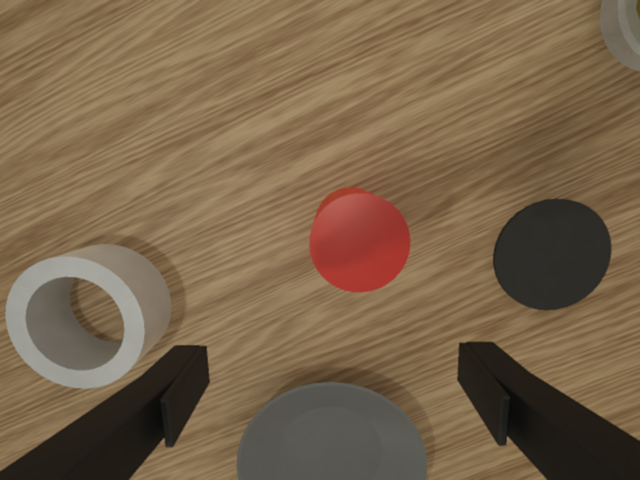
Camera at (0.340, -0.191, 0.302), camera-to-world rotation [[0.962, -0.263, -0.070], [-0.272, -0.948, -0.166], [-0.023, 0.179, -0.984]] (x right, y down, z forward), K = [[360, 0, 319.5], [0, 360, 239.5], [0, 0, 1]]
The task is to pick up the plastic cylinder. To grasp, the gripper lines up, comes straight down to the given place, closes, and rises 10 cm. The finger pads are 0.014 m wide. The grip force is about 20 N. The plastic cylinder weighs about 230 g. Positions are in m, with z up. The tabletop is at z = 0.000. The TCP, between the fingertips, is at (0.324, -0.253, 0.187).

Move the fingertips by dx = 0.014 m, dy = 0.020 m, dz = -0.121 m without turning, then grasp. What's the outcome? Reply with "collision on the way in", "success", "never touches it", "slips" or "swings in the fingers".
success

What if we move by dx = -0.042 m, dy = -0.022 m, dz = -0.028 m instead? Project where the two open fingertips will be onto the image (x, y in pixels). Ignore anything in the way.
(155, 398) and (350, 396)

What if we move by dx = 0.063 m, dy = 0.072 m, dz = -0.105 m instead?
(327, 137) and (474, 133)
